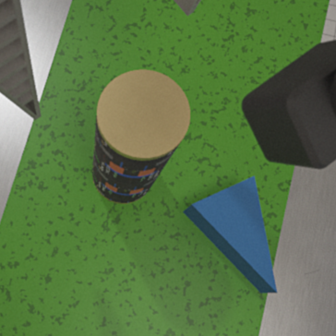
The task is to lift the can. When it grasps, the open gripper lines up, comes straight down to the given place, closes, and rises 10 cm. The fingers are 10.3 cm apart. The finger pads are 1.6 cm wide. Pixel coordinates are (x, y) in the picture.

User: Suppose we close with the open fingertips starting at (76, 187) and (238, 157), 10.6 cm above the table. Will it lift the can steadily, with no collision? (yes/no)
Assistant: no
